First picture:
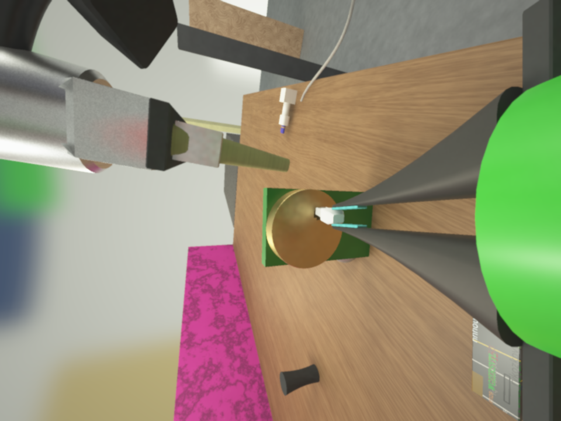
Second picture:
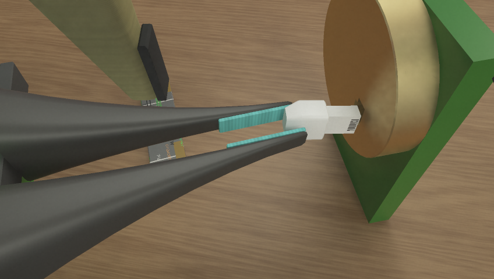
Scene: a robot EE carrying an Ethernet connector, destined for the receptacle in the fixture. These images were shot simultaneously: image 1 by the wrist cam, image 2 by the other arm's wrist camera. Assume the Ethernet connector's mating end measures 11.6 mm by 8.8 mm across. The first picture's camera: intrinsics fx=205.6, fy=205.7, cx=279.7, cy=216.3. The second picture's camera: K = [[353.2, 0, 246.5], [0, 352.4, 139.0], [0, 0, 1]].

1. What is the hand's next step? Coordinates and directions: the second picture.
Tilt the Ethernet connector's tail end 9° toward the bottom of the picture, pivoting on its tip. Twist it 4° clockwise, as seen from its tail end. Move the Ethernet connector 3.2 mm toward the top of the picture and 2.2 mm further from the camera. Then slide it straight in.
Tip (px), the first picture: (320, 210)
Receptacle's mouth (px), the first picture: (319, 214)
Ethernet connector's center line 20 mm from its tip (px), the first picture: (330, 215)
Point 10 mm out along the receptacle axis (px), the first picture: (324, 215)
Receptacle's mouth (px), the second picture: (358, 111)
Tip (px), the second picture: (355, 119)
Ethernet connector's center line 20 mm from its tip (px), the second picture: (312, 120)
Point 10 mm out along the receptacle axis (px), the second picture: (338, 115)
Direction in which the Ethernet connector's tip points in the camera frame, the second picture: [1.00, -0.02, 0.07]
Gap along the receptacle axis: 2.9 mm
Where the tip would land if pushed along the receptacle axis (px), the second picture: (362, 118)
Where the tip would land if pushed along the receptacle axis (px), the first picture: (319, 210)

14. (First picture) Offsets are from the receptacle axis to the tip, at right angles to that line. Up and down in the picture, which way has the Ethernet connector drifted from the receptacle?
Up

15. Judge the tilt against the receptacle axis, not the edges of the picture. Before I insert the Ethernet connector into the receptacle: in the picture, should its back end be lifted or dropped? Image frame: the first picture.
Lifted

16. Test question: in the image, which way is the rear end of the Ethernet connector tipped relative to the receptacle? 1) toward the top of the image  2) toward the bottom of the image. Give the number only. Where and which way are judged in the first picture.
2
